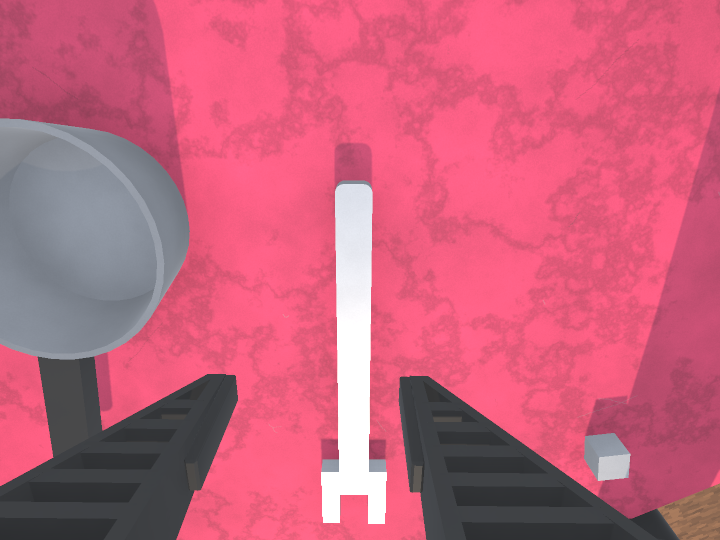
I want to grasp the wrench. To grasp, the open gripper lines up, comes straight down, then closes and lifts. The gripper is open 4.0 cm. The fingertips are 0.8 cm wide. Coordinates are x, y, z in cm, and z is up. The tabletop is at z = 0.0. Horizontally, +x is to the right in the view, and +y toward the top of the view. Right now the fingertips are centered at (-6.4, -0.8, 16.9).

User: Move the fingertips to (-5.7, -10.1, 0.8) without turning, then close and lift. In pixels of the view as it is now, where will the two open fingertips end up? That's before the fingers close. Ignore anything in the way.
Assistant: (324, 361) and (386, 362)

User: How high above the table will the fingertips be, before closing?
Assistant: 0.8 cm

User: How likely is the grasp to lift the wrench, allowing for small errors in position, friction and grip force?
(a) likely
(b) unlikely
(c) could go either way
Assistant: a

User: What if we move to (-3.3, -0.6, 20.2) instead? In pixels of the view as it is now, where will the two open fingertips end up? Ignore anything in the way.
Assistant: (362, 486) and (586, 488)

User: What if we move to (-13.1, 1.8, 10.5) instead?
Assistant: (88, 222) and (199, 223)

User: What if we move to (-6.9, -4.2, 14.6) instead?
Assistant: (248, 435) and (373, 436)

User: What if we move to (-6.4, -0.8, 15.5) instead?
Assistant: (250, 356) and (394, 357)

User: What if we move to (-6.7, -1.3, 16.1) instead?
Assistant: (236, 385) and (385, 386)

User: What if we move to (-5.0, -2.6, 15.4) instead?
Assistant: (305, 408) and (442, 409)
